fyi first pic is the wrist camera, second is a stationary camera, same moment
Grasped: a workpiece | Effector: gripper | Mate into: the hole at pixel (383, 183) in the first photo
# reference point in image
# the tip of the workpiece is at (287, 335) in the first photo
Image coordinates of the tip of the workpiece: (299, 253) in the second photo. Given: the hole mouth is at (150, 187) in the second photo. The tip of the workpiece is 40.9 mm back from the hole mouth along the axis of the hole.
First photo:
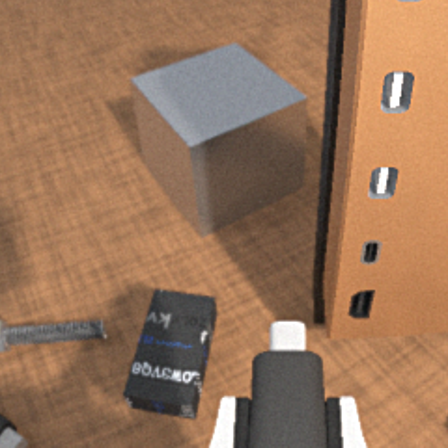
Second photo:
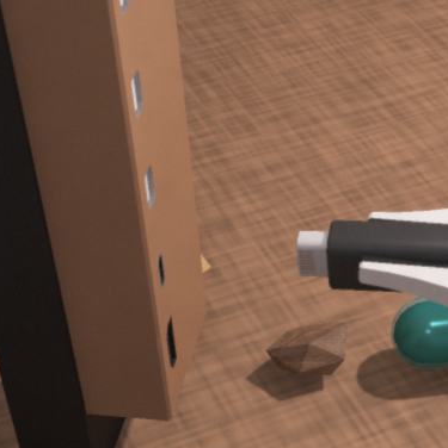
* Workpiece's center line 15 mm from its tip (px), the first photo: (287, 407)
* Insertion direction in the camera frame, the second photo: [-0.99, -0.08, 0.10]
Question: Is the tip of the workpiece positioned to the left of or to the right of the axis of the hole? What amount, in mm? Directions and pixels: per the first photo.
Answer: Left, 22.1 mm
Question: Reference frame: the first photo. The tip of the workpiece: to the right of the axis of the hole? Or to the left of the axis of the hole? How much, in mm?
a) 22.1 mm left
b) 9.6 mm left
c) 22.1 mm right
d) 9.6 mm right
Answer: a
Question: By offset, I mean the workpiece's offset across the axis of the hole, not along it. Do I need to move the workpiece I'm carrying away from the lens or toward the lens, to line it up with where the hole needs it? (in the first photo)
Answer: I need to move it away from the lens.
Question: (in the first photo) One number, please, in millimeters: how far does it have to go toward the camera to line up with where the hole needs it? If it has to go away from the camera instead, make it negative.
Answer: -3.4 mm
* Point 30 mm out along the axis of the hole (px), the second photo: (269, 196)
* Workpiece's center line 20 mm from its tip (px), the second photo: (385, 256)
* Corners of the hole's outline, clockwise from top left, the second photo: (150, 162), (155, 197), (149, 212), (144, 177)
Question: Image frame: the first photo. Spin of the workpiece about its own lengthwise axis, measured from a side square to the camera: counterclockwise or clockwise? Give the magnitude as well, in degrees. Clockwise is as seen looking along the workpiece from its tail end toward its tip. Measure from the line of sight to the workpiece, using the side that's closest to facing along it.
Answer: 0°
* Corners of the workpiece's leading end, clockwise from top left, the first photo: (270, 320), (304, 320), (303, 349), (271, 349)
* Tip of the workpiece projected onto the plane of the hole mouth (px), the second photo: (126, 240)
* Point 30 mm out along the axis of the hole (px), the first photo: (402, 286)
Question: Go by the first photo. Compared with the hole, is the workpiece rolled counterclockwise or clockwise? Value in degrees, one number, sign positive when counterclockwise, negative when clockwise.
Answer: +1
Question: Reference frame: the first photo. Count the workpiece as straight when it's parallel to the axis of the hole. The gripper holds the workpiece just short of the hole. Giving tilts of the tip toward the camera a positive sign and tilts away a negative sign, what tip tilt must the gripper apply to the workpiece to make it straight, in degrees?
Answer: +3°
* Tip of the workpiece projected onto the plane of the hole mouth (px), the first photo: (287, 183)
